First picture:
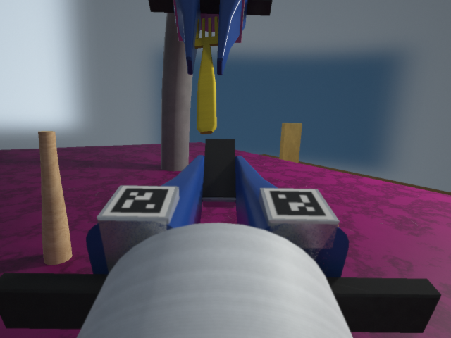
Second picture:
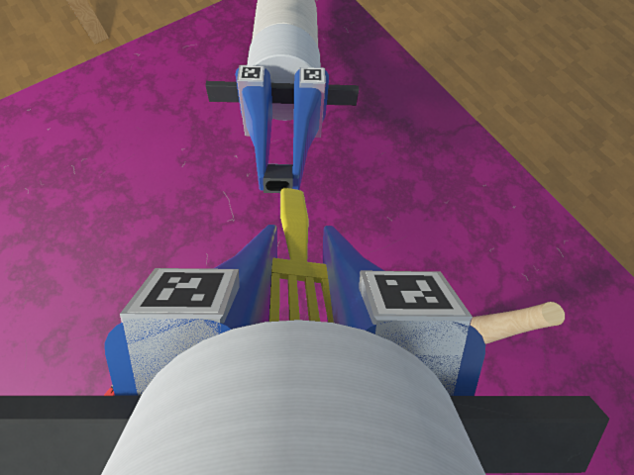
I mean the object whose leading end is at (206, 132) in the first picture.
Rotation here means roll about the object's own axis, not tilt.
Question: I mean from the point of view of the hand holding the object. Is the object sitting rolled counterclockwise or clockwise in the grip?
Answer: clockwise
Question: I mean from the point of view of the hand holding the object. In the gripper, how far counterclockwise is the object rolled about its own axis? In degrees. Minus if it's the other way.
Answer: -8
